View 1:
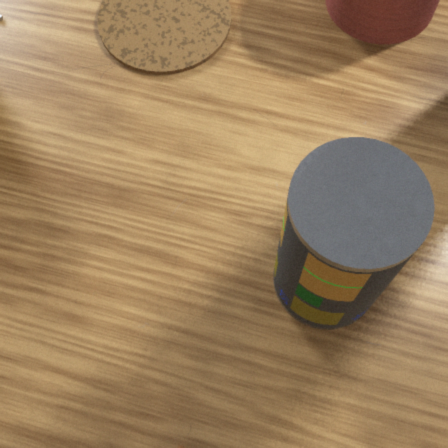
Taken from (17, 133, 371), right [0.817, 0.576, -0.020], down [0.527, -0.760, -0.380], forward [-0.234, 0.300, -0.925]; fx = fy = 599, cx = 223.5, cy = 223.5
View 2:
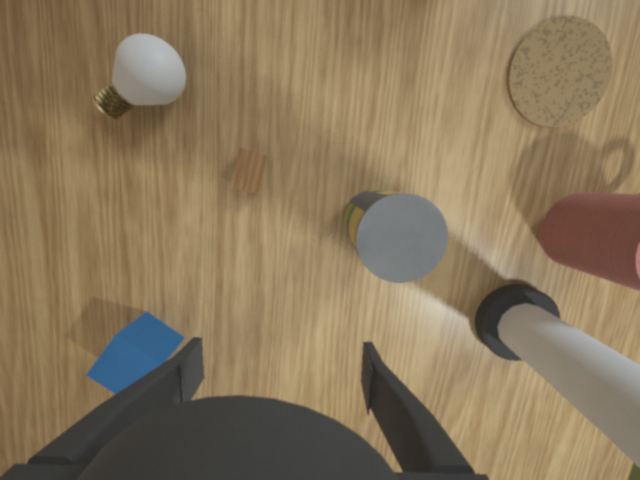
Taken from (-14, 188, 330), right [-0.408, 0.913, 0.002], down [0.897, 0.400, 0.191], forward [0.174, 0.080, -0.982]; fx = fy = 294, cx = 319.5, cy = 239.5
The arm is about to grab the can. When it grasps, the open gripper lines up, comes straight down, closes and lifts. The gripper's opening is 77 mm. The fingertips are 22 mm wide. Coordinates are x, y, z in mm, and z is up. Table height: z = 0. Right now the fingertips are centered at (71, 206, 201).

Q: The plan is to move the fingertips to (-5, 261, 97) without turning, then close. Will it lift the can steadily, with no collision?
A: Yes.

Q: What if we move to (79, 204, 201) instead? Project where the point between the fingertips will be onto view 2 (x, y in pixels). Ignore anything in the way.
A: (272, 372)

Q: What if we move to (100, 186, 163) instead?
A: (242, 351)

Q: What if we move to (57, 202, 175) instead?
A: (290, 309)

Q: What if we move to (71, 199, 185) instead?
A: (273, 337)

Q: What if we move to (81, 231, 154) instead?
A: (320, 344)

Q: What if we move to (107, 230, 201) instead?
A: (297, 435)

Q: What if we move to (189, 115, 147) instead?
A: (109, 404)
